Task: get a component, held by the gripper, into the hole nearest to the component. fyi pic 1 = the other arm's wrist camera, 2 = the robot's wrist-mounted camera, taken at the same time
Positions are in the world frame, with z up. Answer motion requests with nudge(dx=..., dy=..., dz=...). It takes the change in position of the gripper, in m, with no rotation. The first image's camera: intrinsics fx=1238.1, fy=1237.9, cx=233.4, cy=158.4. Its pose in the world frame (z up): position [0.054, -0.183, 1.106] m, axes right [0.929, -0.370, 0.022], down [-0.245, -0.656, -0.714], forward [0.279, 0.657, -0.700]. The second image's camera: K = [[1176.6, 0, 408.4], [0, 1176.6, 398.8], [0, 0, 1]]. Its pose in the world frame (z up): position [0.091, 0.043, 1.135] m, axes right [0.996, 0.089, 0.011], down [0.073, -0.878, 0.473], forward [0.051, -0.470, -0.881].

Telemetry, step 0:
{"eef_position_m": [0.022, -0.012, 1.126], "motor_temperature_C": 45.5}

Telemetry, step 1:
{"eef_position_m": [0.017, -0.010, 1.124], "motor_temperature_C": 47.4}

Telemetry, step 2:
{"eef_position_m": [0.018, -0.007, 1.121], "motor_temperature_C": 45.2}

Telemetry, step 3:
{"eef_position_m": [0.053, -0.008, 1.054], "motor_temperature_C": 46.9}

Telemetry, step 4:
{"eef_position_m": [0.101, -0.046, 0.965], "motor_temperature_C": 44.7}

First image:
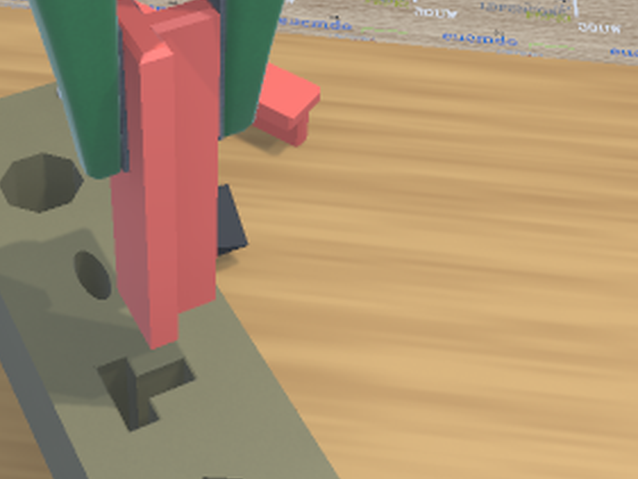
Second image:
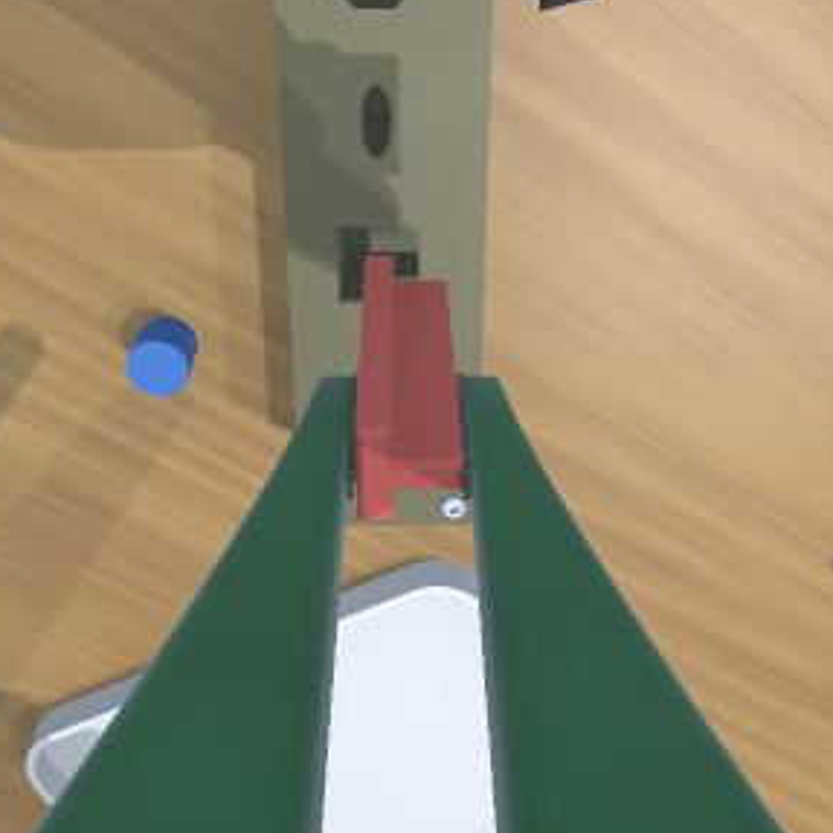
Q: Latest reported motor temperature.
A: 44.7 C
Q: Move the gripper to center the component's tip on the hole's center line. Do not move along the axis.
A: nudge(dx=-0.005, dy=-0.002, dz=0.000)
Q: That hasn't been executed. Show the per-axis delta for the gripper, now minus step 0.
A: [0.079, -0.034, -0.161]
